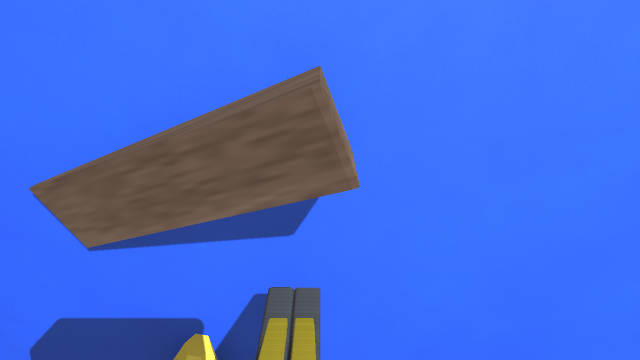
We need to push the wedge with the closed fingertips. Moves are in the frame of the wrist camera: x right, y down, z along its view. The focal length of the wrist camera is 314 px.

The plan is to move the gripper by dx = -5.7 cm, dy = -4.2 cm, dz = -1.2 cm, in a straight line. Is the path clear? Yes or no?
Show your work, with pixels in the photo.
Path of the gripper's tip: (295, 298) to (130, 192)
Height above the table: 1.0 cm to 0.0 cm
After 4.5 cm, a finger hits the wedge at (159, 230).
Answer: No
